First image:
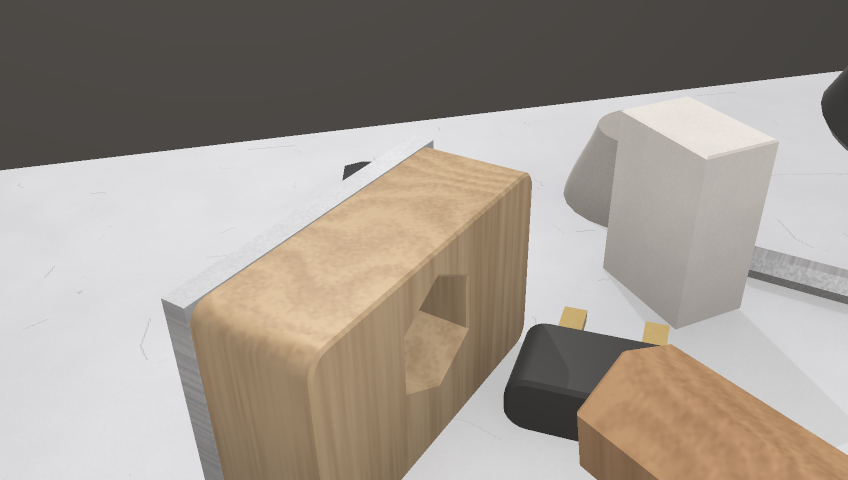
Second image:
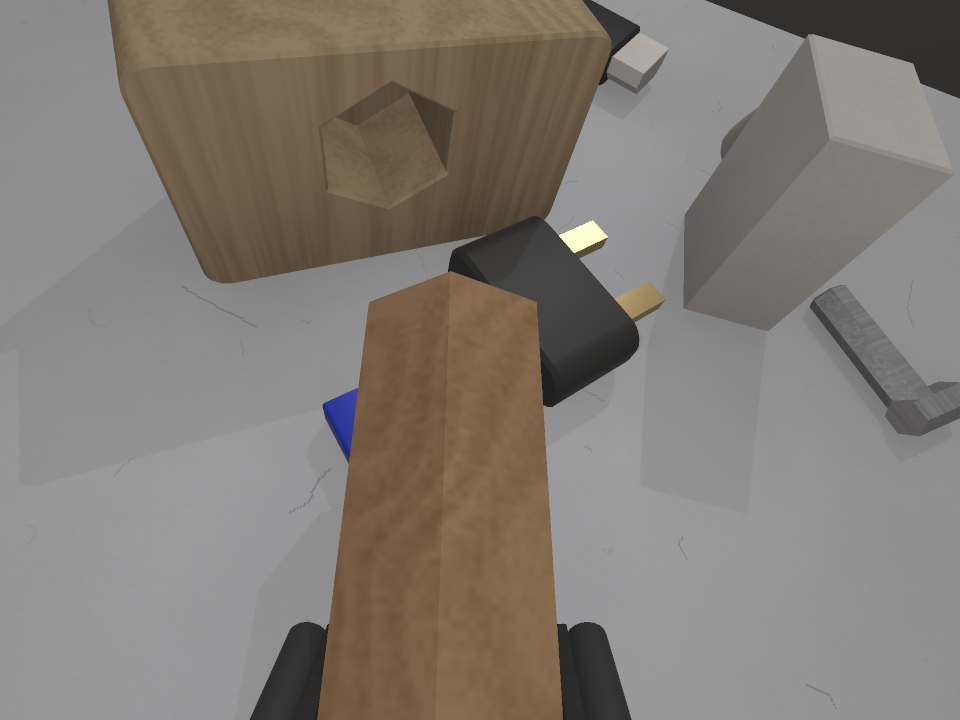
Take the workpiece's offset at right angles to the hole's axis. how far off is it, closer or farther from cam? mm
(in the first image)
closer, 3 mm

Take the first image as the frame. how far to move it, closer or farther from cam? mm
farther, 3 mm

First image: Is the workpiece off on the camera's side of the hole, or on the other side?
the camera's side

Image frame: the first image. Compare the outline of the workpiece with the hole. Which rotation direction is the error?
Counterclockwise

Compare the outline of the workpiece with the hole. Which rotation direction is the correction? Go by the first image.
Clockwise

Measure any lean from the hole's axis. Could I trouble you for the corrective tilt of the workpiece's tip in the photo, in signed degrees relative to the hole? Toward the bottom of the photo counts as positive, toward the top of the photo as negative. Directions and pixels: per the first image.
+14°

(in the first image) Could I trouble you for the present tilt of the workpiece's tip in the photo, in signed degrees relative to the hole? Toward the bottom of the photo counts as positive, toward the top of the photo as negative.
-14°

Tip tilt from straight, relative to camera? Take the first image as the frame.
16° away from the camera.

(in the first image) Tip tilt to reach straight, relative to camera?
16° toward the camera.
